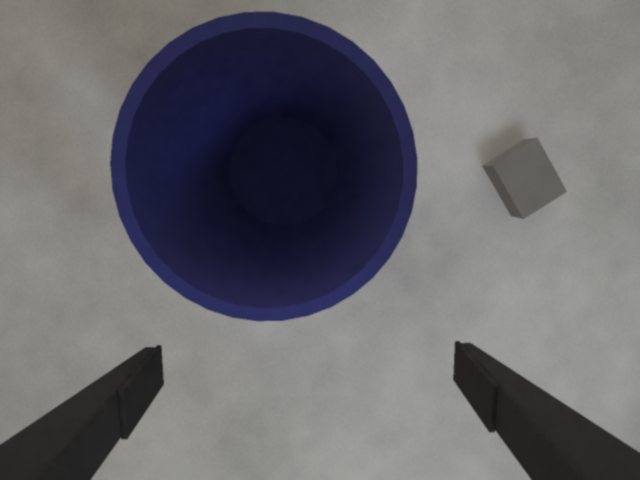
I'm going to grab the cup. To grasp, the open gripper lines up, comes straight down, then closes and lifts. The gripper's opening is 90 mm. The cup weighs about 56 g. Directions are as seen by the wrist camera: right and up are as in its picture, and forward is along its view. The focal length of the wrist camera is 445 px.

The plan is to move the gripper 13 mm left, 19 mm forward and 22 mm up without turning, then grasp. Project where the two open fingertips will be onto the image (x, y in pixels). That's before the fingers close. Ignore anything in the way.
(143, 288) and (399, 285)

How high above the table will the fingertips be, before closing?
39 mm

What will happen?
It slips out as the fingers close.
